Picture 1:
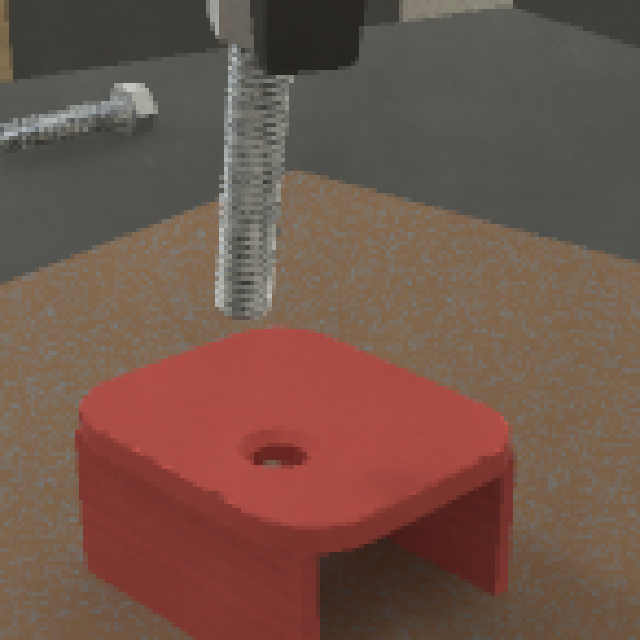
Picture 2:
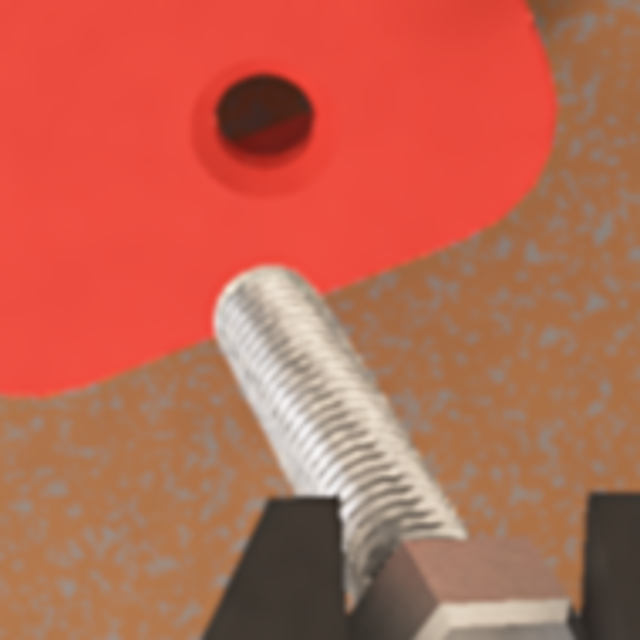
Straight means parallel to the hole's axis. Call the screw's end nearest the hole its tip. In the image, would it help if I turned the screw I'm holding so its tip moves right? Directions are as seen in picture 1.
Yes
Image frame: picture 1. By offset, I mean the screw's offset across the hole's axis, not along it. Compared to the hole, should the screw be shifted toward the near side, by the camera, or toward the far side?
Toward the far side, 1.8 mm.
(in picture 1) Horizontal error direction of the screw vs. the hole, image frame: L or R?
L
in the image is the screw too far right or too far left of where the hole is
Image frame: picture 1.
too far left
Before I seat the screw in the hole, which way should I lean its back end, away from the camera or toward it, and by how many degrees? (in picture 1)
Away from the camera, by 14 degrees.
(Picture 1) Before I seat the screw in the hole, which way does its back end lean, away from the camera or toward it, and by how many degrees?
Toward the camera, by 14 degrees.
